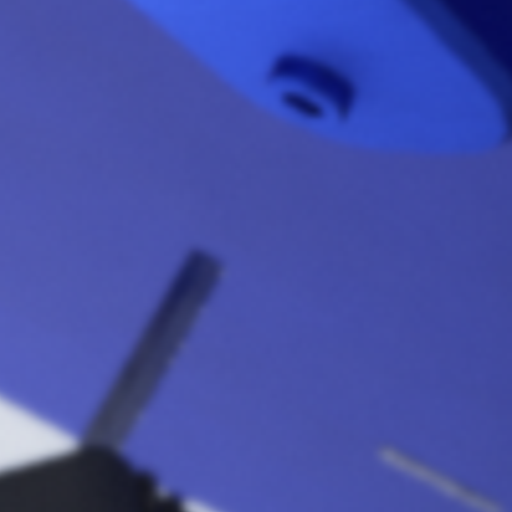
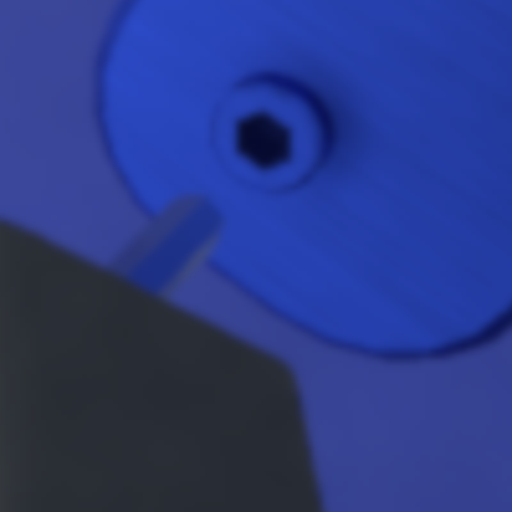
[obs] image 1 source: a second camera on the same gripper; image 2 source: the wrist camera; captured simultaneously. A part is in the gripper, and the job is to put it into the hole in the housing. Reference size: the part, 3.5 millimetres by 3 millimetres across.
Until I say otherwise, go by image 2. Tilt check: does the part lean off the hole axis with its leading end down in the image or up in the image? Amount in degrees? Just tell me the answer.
down, 3.0°
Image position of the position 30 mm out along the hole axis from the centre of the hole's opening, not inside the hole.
(56, 361)
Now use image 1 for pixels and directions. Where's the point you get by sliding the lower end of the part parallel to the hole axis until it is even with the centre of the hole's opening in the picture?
(291, 89)
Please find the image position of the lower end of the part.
(208, 259)
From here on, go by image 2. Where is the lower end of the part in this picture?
(198, 219)
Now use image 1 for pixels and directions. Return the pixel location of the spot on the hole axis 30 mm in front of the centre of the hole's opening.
(134, 440)
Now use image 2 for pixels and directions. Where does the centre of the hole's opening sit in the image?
(263, 140)
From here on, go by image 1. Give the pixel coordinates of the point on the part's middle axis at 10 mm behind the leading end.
(143, 371)
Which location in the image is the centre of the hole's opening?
(303, 105)
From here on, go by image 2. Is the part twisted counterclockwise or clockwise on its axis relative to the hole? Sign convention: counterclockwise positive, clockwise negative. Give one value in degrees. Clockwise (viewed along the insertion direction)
-18.4
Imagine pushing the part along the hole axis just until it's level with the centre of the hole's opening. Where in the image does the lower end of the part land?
(290, 120)
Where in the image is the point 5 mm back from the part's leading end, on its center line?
(165, 253)
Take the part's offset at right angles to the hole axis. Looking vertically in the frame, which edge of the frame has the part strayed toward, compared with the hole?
The top edge
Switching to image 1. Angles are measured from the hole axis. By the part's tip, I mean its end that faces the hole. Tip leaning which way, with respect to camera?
Away from the camera.
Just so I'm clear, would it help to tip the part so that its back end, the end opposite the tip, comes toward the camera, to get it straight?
No
